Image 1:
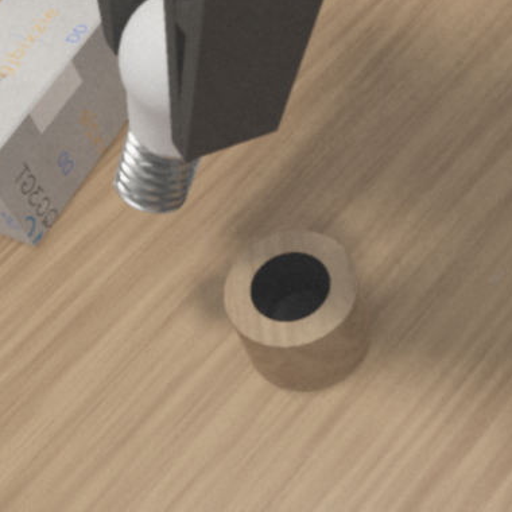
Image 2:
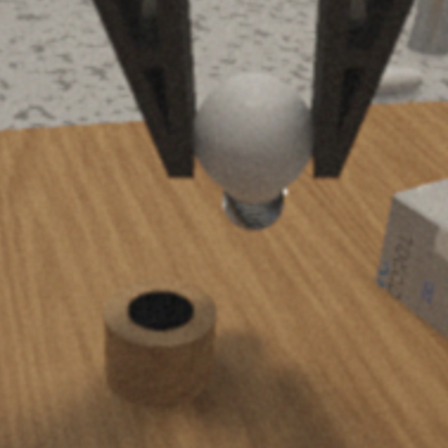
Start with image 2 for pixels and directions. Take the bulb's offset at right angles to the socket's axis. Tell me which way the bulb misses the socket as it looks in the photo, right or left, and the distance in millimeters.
Right, 16.8 millimeters

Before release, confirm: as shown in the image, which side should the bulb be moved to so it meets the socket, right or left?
Left

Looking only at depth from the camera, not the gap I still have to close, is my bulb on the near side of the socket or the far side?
It's on the far side.

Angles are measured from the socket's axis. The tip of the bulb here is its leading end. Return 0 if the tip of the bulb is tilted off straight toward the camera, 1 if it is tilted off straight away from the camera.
1

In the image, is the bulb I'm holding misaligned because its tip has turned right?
Yes

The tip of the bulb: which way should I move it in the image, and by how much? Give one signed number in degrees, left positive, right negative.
4.5°

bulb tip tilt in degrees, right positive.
4.5
